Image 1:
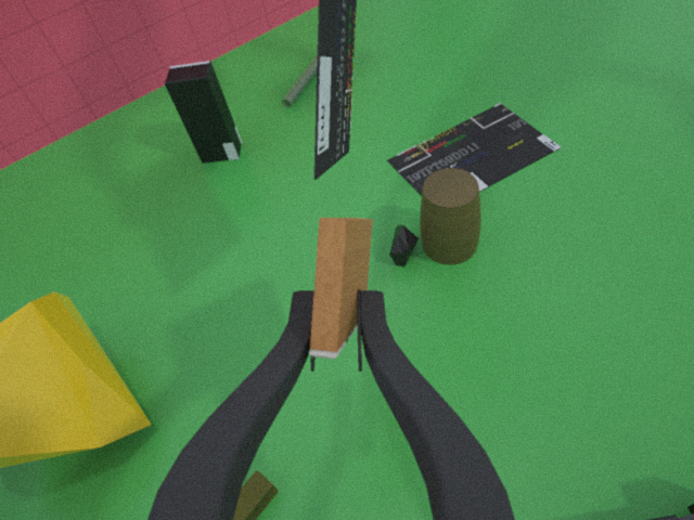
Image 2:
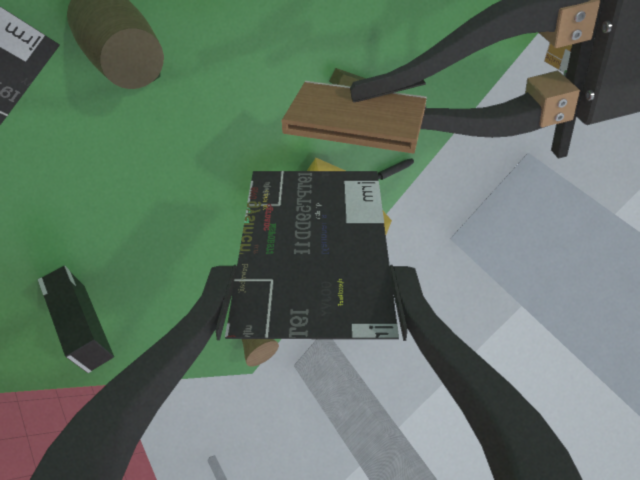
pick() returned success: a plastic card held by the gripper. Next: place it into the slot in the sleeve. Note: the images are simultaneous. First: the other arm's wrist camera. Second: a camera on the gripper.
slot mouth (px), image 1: x=350, y=218
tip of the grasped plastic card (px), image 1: x=334, y=164
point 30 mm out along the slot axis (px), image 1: x=357, y=122
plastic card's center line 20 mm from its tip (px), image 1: x=336, y=102
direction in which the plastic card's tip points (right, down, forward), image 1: [-0.05, 0.94, 0.35]
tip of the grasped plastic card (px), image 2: x=315, y=171
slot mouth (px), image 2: x=347, y=136
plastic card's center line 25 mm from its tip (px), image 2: x=314, y=209
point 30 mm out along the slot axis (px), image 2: x=330, y=177
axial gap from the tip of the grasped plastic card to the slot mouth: 17 mm
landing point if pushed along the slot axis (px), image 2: x=325, y=148
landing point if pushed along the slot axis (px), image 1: x=330, y=216

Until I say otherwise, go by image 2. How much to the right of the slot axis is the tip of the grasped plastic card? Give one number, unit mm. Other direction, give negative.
-7

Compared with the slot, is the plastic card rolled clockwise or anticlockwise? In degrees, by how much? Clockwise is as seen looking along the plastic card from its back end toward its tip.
0°

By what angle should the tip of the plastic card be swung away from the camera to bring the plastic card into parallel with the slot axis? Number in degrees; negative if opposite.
-6

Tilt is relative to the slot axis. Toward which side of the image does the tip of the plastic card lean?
Left

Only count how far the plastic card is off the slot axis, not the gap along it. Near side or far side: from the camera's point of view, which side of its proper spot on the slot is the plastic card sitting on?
Far side

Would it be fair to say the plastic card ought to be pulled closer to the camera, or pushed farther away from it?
pulled

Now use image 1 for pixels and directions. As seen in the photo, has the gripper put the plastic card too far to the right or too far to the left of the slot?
It has put it too far to the left.

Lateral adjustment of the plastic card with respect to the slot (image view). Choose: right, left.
Right

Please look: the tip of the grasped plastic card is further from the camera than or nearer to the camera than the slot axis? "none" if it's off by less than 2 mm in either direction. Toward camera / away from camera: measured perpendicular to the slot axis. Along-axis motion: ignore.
further

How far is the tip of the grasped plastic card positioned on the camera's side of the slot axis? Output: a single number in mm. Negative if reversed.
-11
